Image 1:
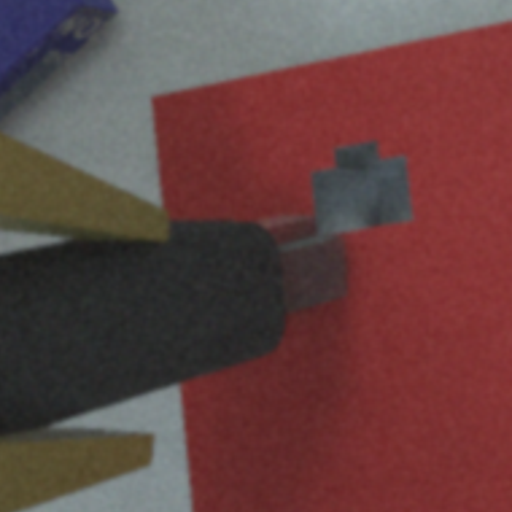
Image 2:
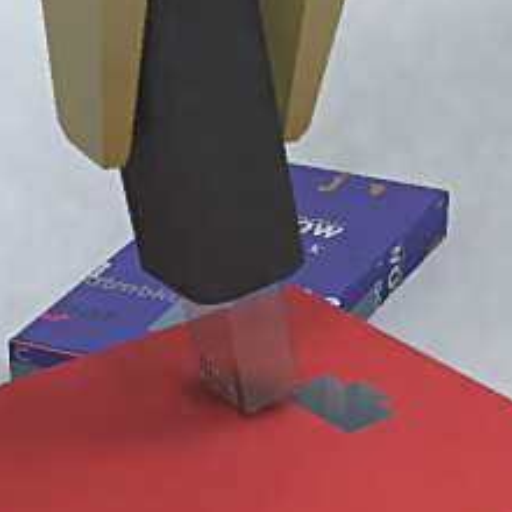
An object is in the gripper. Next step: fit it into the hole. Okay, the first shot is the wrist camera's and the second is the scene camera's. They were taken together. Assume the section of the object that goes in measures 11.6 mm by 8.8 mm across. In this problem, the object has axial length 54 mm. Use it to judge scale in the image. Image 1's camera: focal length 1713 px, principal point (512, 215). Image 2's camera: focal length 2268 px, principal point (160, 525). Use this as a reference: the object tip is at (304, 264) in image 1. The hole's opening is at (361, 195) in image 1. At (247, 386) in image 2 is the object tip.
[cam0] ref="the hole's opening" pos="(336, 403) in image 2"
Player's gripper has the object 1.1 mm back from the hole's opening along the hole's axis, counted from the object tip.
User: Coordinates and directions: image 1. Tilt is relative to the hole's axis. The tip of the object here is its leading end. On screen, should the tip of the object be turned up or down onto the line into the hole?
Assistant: down

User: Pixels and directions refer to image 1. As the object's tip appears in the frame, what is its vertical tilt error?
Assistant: Tip tilted up

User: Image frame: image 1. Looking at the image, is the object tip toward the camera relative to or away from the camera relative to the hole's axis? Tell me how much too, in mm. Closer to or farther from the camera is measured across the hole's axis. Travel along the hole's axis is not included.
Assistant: 6.2 mm away

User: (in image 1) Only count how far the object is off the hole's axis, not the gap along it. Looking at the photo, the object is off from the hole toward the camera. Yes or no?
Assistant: No

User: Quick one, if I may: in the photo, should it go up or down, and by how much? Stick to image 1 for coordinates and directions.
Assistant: Up, 7.9 mm

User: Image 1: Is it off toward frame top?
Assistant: No

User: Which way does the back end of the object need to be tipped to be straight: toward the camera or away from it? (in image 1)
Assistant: The back end needs to be tipped toward the camera.

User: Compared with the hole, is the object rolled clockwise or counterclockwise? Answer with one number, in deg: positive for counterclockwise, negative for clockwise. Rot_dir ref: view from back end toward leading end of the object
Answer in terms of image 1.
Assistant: -9

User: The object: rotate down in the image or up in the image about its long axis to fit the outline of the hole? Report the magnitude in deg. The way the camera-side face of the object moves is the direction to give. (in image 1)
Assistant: 9° up
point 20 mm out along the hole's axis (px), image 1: (261, 187)
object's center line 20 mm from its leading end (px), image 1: (187, 294)
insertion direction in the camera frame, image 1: [0.42, 0.03, 0.91]
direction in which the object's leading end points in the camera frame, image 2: [0.20, 0.84, 0.51]
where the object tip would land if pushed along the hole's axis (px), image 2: (247, 395)
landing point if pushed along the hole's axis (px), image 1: (309, 264)

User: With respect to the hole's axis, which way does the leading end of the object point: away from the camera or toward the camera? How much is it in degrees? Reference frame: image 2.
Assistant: 1° away
